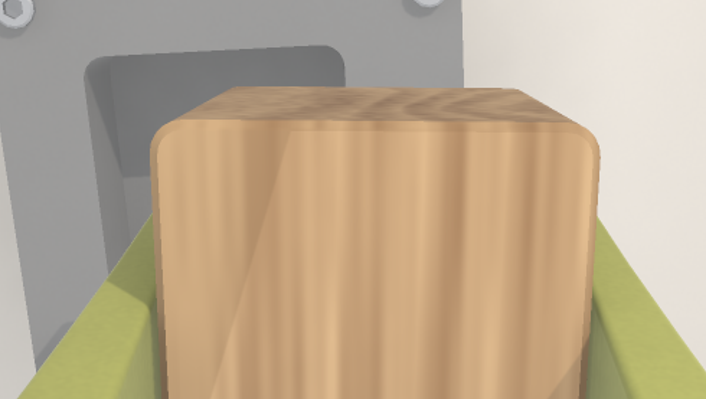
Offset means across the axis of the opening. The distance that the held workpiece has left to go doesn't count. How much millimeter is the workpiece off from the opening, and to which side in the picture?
24 mm to the right
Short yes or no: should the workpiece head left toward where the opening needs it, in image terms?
Yes
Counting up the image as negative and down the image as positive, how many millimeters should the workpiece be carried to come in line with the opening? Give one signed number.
-2 mm
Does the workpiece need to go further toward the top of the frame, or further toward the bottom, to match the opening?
Further toward the top
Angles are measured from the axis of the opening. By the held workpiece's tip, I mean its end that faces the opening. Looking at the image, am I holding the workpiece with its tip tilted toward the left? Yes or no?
No
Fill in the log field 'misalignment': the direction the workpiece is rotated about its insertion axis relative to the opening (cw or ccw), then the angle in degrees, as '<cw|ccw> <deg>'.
cw 3
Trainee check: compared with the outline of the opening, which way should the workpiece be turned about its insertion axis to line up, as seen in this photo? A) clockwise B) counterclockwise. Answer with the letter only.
B
